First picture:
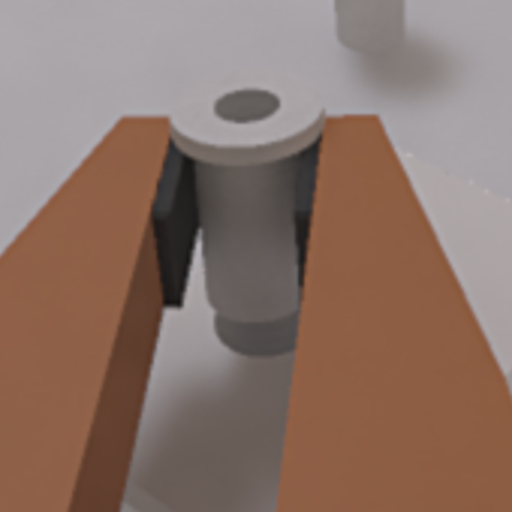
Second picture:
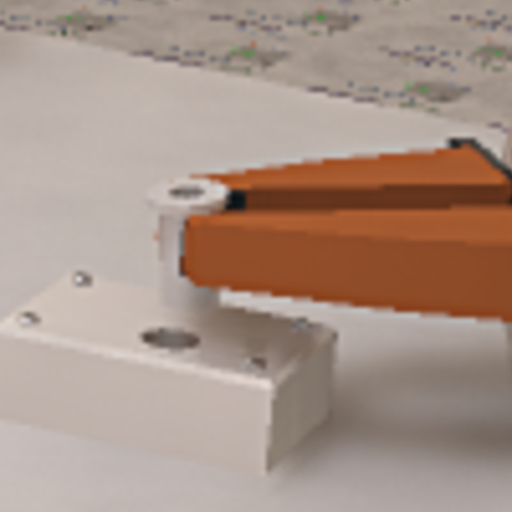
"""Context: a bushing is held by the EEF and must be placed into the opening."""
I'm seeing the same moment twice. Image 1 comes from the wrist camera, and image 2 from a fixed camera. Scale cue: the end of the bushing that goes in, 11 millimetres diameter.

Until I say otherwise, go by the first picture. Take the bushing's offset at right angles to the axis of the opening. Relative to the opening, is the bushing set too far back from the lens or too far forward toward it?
Too far forward toward the lens, 3.4 mm.
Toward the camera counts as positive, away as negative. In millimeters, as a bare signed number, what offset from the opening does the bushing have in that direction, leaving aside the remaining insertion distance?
3.4
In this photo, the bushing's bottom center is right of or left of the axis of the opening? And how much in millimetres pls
left, 0.4 mm
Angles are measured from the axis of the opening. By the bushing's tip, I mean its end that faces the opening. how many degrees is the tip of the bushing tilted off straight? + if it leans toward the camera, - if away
+8°
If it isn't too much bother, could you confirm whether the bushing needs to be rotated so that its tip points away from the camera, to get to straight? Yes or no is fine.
Yes
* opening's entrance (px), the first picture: (266, 316)
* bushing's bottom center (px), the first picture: (260, 287)
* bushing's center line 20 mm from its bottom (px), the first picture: (247, 115)
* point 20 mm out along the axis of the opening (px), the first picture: (253, 169)
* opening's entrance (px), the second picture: (169, 339)
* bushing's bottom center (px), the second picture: (191, 300)
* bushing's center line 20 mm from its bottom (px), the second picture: (187, 198)
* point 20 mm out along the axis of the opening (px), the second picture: (179, 236)
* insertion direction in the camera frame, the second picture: [-0.08, 0.94, 0.34]
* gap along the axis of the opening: 7.6 mm
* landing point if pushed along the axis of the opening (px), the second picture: (187, 338)
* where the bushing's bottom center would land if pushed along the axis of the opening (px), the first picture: (265, 341)
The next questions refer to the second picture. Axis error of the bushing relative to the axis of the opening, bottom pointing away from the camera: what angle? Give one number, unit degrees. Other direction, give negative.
3
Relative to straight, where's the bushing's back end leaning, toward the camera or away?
It's leaning toward the camera.
